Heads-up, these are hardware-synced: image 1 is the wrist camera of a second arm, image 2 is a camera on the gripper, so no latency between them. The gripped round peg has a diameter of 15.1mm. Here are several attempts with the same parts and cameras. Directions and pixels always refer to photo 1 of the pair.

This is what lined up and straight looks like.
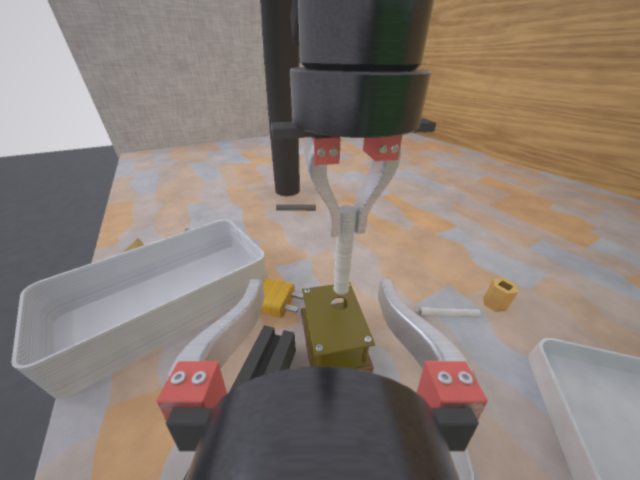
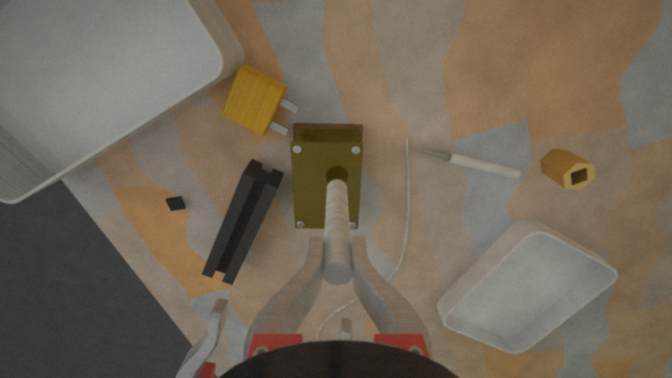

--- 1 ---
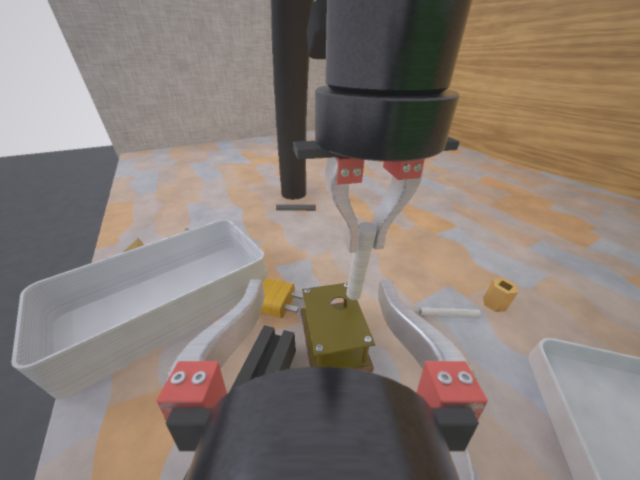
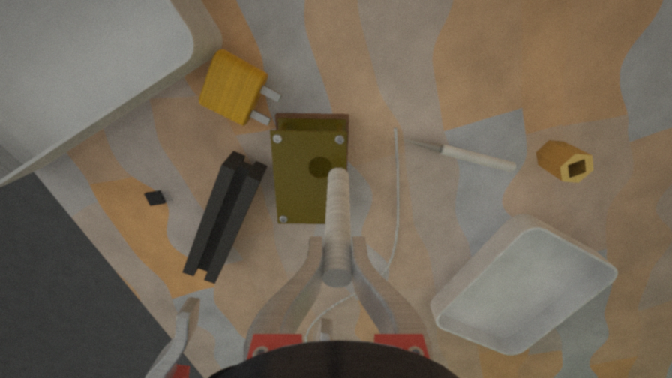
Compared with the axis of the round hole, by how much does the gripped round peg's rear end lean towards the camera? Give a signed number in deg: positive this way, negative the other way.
+8
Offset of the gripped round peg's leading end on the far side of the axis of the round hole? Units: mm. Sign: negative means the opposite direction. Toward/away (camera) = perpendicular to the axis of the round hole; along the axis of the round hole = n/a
+4
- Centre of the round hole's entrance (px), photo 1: (339, 303)
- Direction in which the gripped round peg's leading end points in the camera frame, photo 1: [-0.03, 0.72, 0.69]

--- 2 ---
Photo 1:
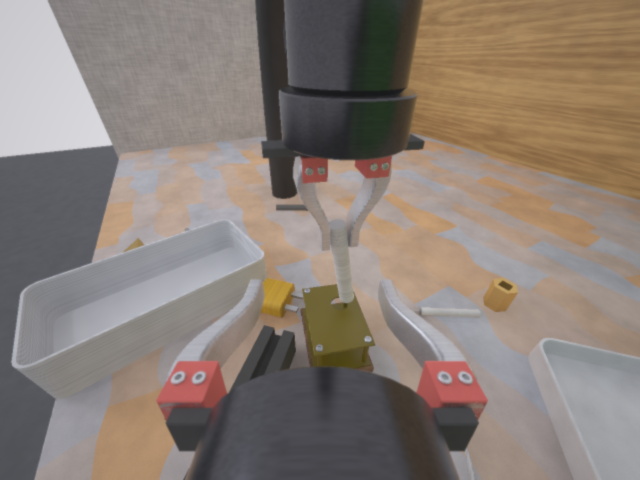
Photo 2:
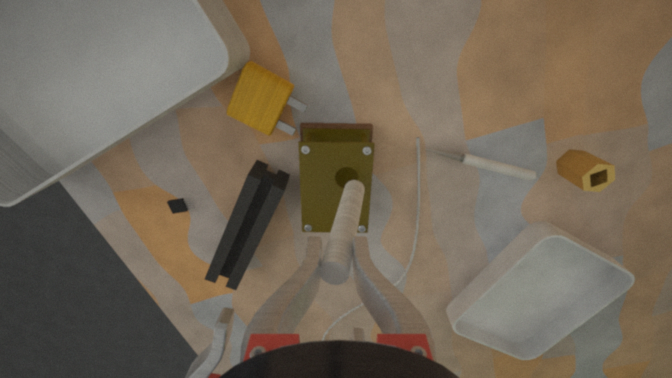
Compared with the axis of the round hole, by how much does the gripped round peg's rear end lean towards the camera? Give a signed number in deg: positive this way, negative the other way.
+3
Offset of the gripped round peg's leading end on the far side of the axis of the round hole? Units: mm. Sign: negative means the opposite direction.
-1
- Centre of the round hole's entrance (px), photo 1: (339, 303)
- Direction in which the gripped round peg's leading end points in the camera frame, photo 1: [0.15, 0.78, 0.60]

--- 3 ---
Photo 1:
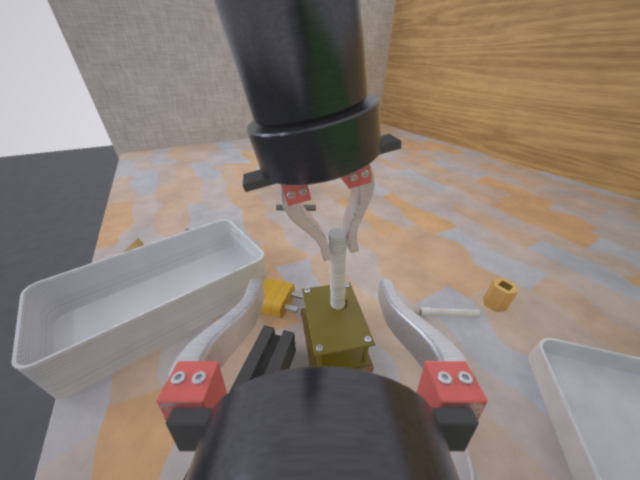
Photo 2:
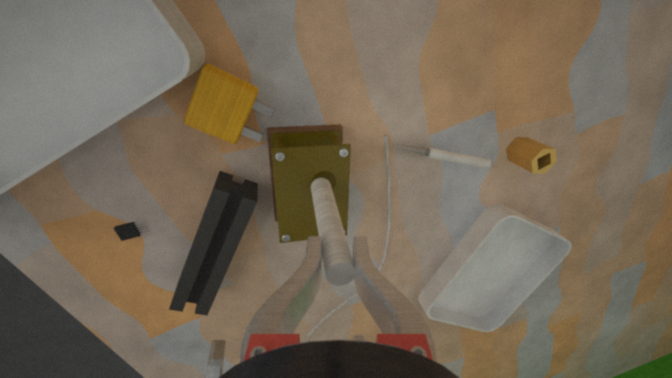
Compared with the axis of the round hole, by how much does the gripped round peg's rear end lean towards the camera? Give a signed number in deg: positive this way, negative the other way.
+2
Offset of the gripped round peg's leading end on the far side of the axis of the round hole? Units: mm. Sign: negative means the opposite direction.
-3
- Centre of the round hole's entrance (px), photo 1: (339, 303)
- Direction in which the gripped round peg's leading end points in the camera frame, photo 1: [0.04, 0.79, 0.61]

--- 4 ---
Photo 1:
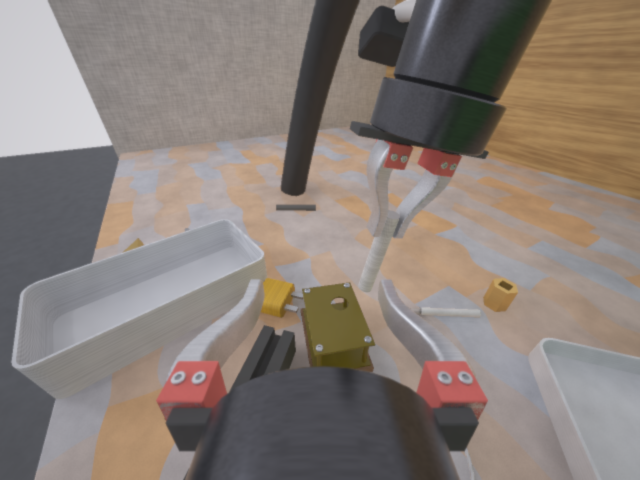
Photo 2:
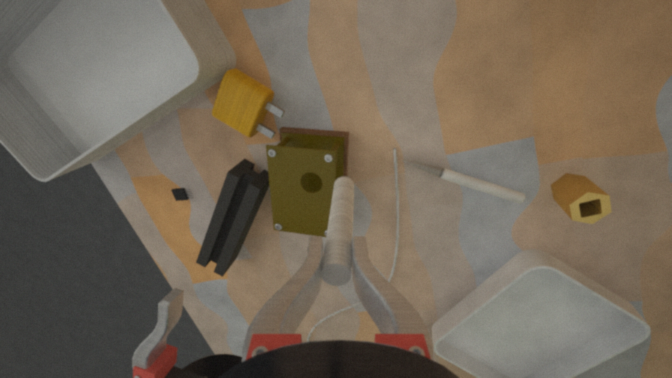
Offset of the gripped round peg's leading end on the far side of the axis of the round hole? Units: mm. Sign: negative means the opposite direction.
+17
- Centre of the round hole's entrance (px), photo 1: (339, 303)
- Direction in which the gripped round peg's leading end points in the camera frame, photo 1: [-0.15, 0.80, 0.59]

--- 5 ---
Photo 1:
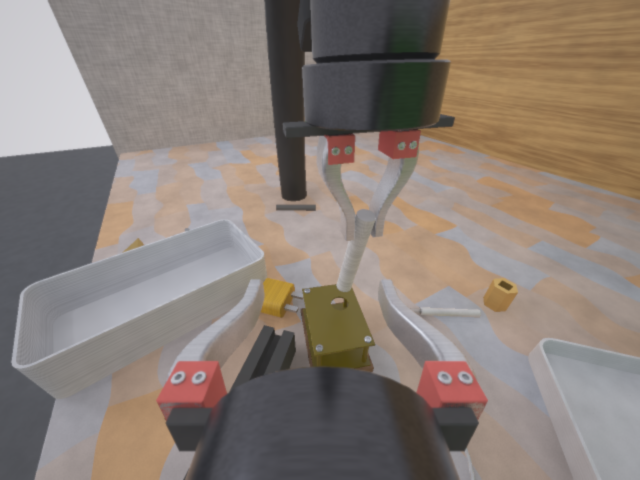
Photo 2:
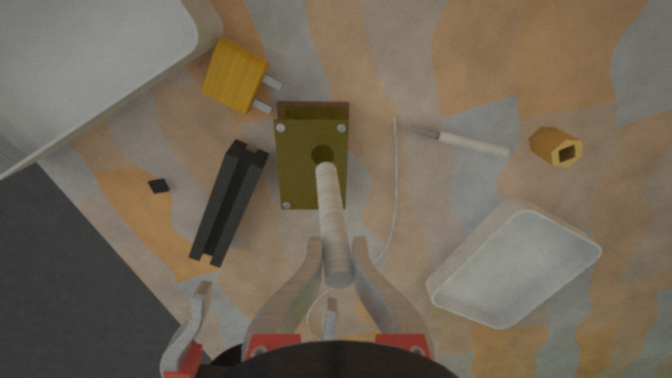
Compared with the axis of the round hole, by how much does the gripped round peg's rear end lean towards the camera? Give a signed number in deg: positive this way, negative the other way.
+8
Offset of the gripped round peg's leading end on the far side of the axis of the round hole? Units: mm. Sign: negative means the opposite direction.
+1
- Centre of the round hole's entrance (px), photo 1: (339, 303)
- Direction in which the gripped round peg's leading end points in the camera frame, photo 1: [-0.12, 0.71, 0.70]
